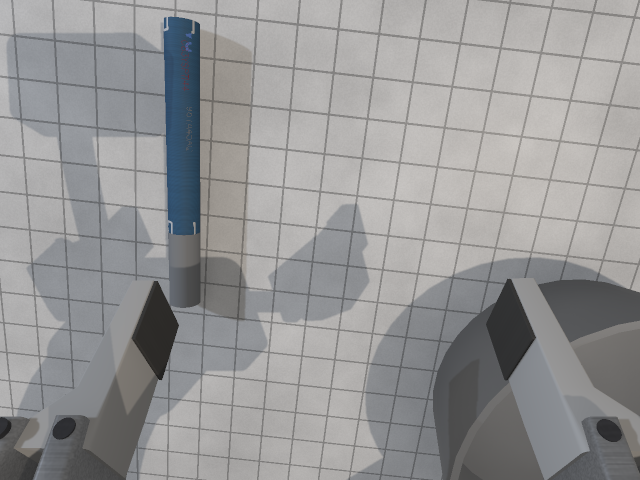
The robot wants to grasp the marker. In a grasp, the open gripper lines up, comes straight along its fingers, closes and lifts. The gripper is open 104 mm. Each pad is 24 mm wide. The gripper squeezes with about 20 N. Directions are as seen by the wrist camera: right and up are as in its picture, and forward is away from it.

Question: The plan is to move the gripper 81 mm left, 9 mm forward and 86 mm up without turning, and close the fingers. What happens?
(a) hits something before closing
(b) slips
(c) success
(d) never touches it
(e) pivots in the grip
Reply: d

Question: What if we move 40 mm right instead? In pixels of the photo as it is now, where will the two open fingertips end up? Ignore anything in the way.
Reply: (292, 304) and (621, 302)

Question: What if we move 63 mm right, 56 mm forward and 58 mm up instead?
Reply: (350, 159) and (579, 156)

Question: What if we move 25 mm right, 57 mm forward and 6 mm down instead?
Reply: (269, 296) and (495, 295)

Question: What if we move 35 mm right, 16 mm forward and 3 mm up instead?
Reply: (283, 289) and (575, 288)
